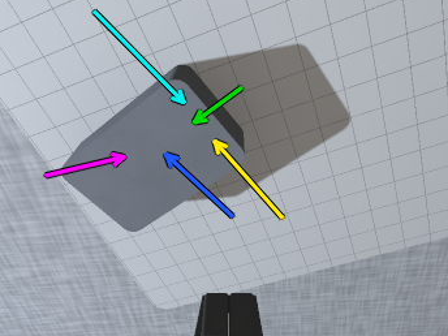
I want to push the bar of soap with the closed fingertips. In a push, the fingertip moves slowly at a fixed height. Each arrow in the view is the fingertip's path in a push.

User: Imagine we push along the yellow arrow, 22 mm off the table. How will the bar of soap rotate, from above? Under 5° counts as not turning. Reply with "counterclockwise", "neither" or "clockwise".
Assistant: counterclockwise
